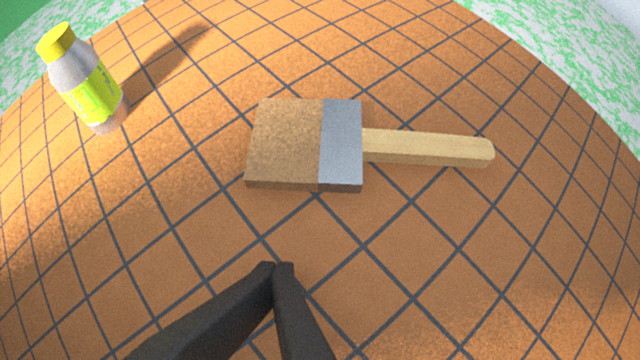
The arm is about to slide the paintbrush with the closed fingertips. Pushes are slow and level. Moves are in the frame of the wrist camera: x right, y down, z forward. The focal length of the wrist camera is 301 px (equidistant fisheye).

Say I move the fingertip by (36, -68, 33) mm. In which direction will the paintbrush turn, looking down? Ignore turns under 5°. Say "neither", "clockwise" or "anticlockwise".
neither

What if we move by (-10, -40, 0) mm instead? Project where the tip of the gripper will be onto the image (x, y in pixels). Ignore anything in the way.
(256, 206)
